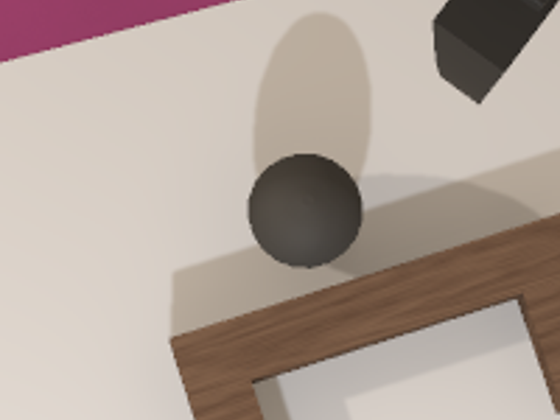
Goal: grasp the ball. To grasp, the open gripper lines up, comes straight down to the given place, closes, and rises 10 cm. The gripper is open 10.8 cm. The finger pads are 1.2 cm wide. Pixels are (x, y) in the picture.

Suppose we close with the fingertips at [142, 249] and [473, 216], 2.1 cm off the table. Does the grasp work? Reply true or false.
true
